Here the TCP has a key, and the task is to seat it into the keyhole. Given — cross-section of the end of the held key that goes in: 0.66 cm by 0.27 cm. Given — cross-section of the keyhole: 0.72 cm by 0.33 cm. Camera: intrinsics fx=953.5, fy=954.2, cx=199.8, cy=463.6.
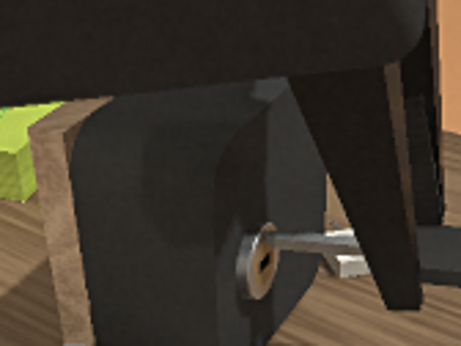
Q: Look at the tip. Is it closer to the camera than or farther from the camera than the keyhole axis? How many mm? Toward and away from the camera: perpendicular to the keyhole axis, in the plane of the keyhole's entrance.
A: 3 mm closer
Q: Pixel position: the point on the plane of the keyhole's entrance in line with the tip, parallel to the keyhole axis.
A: (265, 237)
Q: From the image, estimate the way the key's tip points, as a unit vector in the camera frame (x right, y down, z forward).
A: [-0.92, -0.17, 0.35]
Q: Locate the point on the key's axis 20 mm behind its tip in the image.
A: (345, 244)
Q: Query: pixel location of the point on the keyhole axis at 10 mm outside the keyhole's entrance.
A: (301, 269)
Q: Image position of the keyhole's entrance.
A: (264, 262)
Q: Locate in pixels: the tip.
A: (266, 237)
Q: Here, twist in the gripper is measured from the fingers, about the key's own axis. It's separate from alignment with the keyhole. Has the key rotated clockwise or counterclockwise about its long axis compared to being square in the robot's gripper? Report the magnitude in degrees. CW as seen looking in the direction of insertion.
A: Unclear from this view: probably between 46.0° clockwise and 1.0° counterclockwise. I'd look again from closer, or from another side.
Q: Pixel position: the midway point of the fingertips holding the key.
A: (417, 262)
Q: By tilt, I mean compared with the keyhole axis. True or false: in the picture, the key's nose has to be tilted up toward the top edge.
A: True
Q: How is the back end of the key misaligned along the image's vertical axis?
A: Tilted up
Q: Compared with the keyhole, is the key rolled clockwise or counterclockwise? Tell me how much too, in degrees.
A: Can't tell exactly from this view: somewhere between 35.0° clockwise and 12.0° counterclockwise. I'd look again from closer, or from another side.
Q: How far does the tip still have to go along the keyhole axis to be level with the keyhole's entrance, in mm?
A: 0 mm
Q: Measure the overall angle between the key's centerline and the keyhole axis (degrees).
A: 5.3
